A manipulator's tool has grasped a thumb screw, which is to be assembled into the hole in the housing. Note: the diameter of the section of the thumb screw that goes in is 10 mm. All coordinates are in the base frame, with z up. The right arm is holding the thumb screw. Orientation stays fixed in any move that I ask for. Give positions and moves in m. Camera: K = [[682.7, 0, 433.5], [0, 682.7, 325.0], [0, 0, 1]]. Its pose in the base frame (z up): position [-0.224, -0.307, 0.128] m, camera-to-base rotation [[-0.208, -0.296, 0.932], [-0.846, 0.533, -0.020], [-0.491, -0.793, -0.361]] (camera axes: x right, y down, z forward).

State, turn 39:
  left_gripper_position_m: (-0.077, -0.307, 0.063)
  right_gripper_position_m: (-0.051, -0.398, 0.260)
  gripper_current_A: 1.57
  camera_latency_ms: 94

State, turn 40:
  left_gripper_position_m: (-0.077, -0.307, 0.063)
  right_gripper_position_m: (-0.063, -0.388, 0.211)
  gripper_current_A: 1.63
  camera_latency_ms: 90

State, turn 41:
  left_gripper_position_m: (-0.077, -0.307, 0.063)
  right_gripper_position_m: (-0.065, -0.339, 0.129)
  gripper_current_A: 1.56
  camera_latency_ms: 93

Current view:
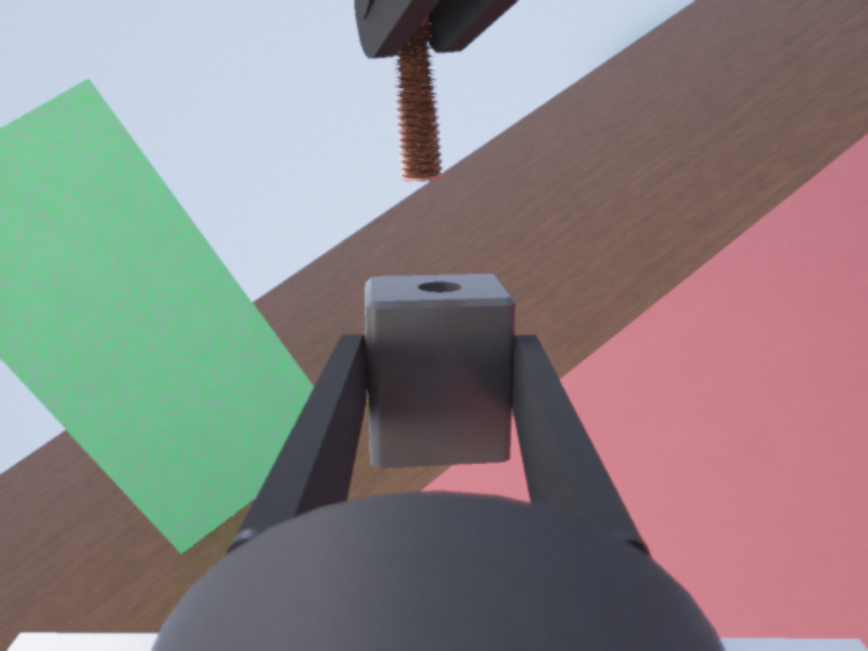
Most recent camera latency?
93 ms
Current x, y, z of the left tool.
(-0.077, -0.307, 0.063)
